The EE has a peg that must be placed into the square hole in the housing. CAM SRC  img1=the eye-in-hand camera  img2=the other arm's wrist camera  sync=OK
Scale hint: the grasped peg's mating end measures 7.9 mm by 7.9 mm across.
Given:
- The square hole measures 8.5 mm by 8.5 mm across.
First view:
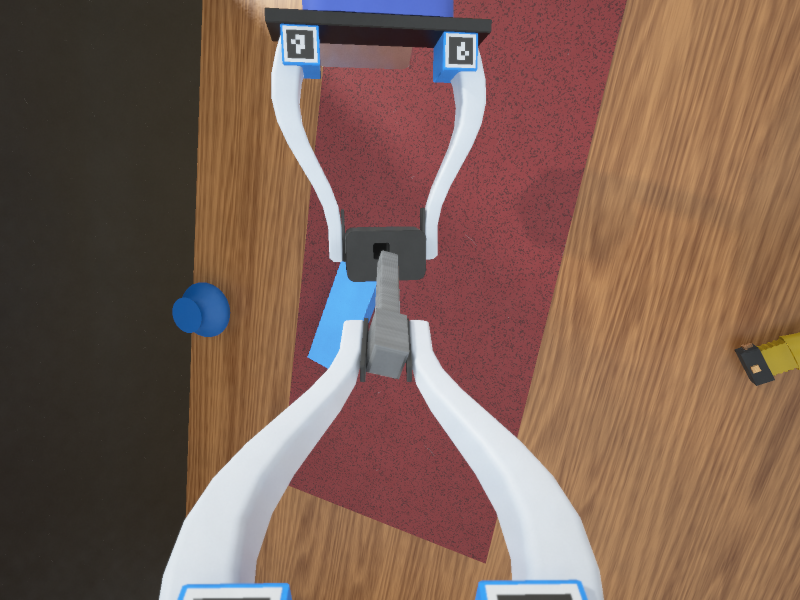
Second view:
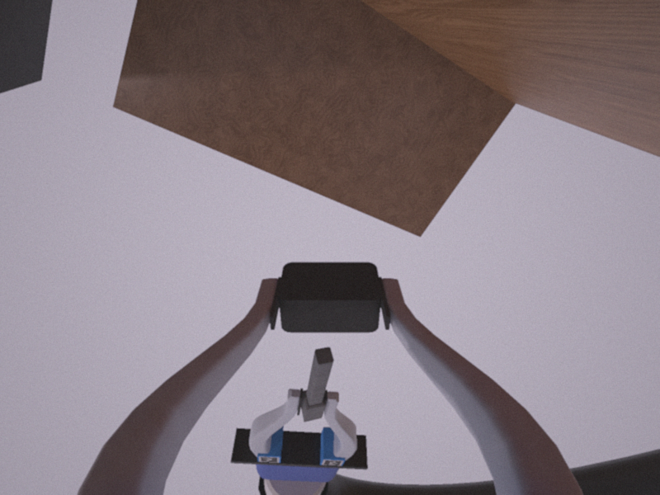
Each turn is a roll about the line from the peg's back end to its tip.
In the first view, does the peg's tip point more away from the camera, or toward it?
Away
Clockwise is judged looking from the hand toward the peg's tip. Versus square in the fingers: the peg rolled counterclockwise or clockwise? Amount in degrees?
15.7° clockwise
